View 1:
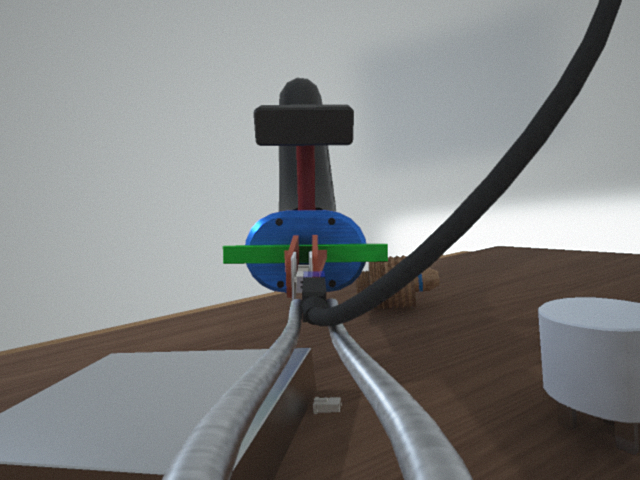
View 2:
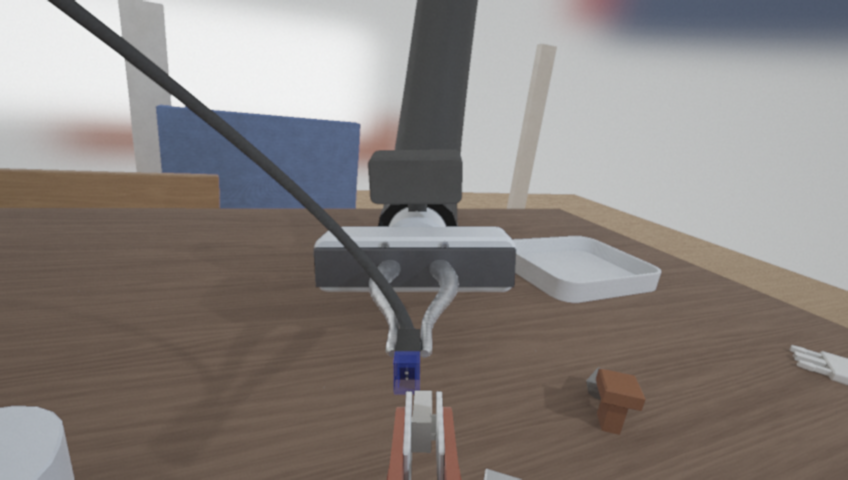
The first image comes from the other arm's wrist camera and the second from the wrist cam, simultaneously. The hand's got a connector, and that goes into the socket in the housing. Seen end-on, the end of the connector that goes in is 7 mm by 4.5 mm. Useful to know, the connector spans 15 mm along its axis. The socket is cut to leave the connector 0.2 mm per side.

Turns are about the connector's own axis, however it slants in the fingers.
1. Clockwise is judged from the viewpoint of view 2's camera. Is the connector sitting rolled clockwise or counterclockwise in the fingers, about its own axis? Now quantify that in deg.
0 degrees
